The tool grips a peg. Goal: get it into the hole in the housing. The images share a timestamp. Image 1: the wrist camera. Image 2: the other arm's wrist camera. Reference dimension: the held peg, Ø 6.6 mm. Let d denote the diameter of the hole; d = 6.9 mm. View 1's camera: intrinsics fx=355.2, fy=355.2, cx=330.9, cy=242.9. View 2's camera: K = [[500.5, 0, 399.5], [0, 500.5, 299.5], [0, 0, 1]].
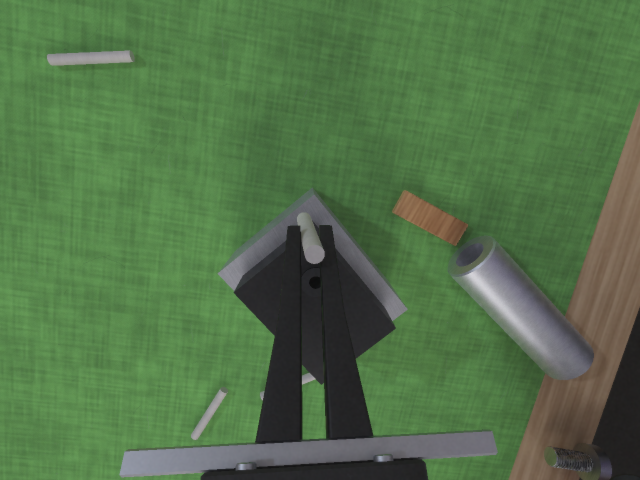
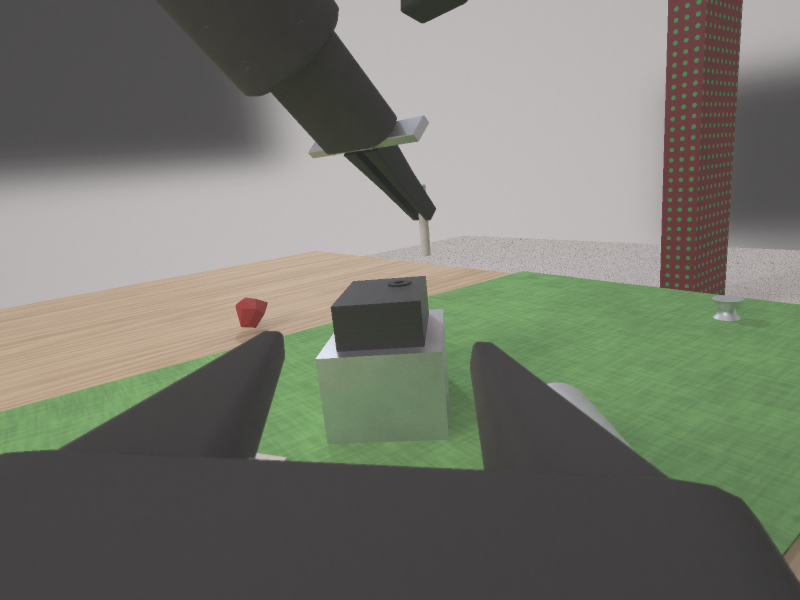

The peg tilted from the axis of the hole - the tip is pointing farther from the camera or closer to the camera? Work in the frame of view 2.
Farther

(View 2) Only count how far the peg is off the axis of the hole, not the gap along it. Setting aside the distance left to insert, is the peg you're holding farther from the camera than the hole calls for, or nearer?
Farther

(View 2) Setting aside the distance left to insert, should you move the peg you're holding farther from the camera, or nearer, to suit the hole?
Nearer

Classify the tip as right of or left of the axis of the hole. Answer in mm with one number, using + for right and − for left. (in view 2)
20.3

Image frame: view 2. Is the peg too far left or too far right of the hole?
right
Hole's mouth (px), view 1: [315, 282]
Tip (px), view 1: [303, 219]
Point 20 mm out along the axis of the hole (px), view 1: [316, 296]
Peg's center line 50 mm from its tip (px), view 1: [314, 254]
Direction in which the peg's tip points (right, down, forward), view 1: [-0.14, -0.30, 0.94]
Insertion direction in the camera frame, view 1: [-0.07, -0.23, 0.97]
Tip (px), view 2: [426, 255]
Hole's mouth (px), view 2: [399, 282]
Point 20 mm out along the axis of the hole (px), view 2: [396, 253]
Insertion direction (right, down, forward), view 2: [0.09, 0.97, 0.24]
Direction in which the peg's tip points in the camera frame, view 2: [0.09, 0.94, 0.34]
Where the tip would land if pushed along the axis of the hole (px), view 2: [427, 271]
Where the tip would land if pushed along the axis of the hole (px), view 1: [304, 215]

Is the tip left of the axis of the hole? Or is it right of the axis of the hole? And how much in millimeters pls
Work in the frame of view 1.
Left, 5.5 mm

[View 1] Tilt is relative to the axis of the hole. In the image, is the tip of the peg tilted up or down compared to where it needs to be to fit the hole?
up

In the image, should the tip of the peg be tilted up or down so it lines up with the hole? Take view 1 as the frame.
down
